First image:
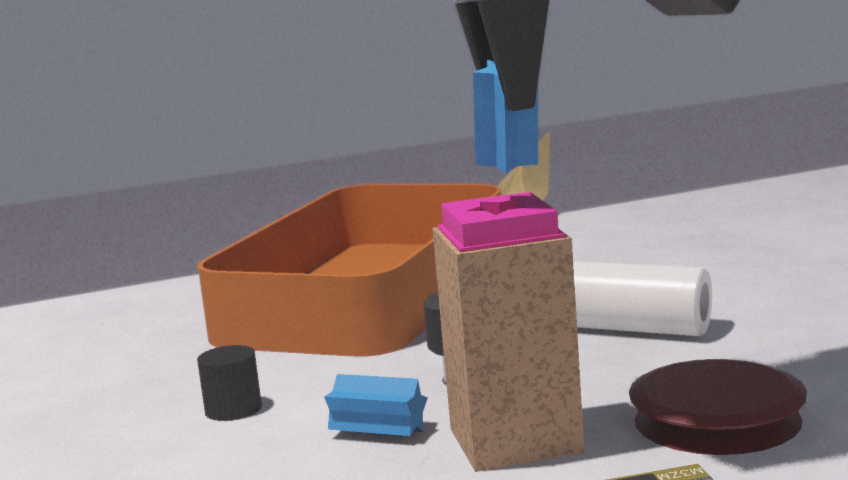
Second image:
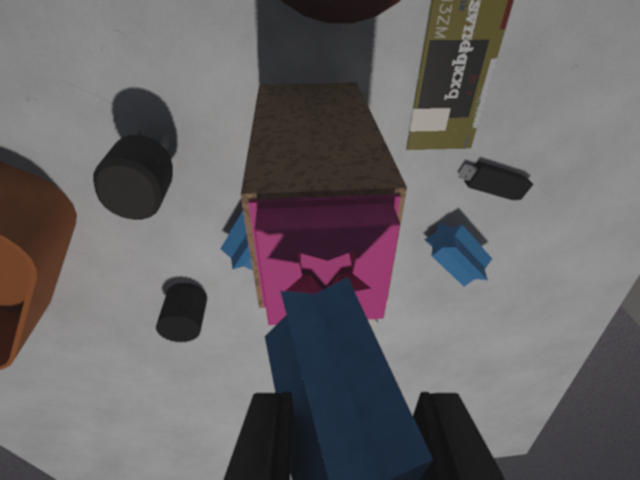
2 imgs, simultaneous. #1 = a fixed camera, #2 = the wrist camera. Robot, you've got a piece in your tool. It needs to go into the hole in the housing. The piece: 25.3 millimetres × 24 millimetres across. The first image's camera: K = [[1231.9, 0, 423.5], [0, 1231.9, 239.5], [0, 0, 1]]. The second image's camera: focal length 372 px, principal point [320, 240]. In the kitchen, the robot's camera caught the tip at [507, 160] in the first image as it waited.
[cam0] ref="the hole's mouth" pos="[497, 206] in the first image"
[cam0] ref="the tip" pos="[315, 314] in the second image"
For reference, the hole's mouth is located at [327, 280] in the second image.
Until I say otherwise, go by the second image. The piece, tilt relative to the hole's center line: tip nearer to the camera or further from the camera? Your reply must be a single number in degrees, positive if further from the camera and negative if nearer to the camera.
-1
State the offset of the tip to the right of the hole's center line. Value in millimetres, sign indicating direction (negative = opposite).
-4.1
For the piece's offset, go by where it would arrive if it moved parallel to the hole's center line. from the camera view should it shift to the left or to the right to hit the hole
to the right
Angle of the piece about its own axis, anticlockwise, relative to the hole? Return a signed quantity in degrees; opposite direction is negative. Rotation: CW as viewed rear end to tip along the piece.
0
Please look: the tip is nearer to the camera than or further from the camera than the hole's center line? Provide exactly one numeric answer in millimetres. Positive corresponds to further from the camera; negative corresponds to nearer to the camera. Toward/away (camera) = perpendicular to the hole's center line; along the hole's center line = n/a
-6.9
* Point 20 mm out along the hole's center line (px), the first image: [494, 158]
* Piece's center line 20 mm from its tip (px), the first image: [506, 114]
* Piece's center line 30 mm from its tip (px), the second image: [357, 441]
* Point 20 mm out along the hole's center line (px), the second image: [334, 339]
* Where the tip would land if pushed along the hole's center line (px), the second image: [311, 264]
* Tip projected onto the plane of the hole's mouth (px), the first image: [510, 202]
